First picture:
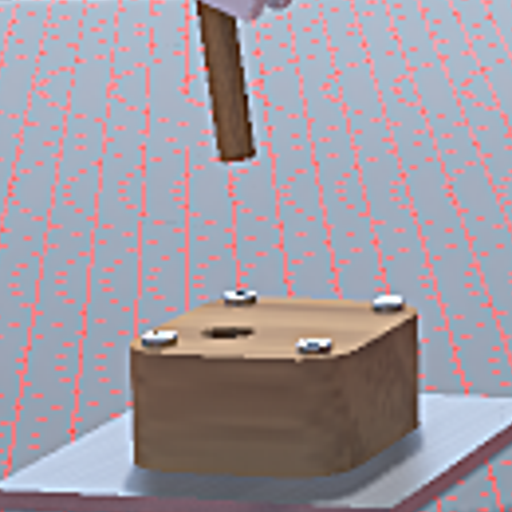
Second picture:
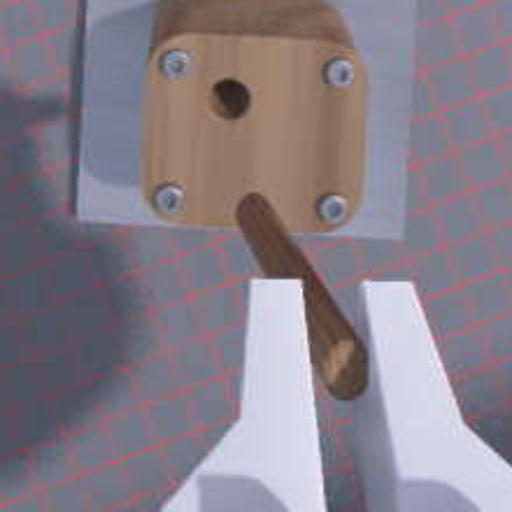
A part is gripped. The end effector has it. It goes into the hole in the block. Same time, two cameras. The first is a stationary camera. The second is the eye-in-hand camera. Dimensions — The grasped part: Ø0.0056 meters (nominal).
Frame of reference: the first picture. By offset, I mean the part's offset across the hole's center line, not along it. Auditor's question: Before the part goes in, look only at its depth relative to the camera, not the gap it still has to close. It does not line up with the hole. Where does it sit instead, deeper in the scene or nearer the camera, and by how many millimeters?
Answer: Deeper in the scene, 1.6 mm
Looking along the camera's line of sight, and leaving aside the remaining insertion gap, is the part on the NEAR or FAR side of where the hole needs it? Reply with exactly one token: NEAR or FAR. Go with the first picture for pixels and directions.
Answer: FAR
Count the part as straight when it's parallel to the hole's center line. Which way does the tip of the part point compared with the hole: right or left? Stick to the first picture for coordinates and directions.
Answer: Right
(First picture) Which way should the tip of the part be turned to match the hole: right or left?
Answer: Left
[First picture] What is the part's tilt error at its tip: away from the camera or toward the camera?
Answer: The tip is off by 15° toward the camera.
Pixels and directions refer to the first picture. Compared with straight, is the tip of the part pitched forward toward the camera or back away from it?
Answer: The tip is pitched forward toward the camera.
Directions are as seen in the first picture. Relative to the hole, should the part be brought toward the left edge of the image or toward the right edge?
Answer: It should be brought toward the left edge.
